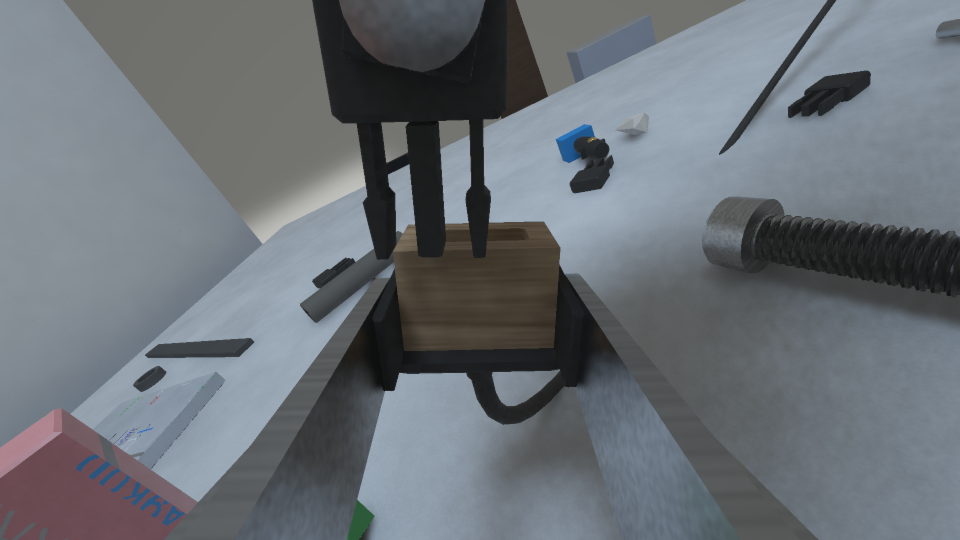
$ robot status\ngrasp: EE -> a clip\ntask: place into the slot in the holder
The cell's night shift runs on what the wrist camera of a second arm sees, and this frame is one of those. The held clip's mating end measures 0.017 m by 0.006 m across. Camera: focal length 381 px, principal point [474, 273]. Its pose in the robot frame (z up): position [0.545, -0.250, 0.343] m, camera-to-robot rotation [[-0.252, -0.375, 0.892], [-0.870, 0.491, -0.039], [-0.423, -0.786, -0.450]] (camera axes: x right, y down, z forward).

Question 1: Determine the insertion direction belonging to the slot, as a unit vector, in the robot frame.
[0.00, 0.41, -0.91]
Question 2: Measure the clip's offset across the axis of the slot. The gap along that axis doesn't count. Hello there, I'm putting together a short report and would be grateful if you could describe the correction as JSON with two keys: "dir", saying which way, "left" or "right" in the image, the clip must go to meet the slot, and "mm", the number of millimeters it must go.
{"dir": "right", "mm": 7.0}
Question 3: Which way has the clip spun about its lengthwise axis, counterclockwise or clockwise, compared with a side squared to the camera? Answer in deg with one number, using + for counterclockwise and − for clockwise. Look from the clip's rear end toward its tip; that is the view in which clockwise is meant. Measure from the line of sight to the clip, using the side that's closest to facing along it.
-8
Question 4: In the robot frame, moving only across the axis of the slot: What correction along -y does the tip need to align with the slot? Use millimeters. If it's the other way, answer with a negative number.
+8.4
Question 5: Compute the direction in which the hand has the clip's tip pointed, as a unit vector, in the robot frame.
[0.03, 0.40, -0.91]
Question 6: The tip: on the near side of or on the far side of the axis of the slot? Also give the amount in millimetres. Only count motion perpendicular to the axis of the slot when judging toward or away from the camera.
Near side, 11.8 mm
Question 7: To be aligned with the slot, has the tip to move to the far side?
Yes
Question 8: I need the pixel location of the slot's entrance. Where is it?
[476, 234]
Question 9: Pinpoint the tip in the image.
[433, 250]
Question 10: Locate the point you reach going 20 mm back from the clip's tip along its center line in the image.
[421, 101]
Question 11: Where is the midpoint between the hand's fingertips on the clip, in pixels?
[414, 72]
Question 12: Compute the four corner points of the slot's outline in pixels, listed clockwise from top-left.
[427, 230], [524, 227], [530, 239], [422, 242]
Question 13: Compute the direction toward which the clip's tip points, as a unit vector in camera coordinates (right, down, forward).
[0.03, 0.91, 0.42]
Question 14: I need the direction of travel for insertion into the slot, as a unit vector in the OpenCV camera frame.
[0.02, 0.92, 0.39]
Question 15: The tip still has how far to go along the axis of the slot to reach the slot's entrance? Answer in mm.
1.5 mm
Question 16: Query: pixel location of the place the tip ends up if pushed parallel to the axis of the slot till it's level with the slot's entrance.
[433, 260]
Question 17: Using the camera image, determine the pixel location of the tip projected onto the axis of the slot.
[475, 226]
